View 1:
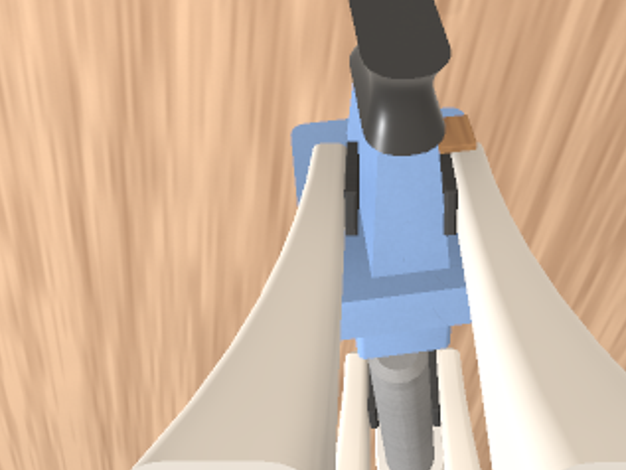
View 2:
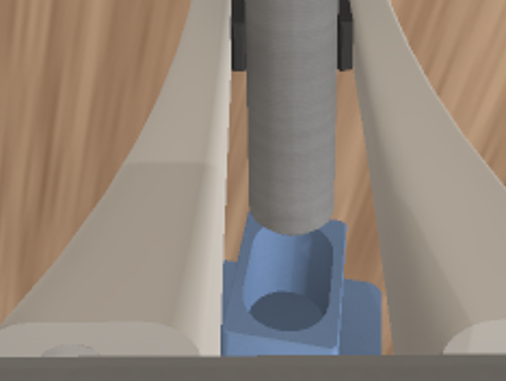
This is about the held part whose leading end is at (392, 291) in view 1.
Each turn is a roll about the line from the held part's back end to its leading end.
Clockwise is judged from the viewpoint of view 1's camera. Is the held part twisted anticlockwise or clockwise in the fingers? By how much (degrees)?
8° anticlockwise

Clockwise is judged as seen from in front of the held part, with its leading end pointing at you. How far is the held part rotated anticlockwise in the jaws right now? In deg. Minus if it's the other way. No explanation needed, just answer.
-8

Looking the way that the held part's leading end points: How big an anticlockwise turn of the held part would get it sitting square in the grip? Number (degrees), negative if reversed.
-8

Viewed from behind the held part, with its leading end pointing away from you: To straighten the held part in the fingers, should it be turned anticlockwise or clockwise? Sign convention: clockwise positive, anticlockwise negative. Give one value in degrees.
8

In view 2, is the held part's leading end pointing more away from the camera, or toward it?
Toward
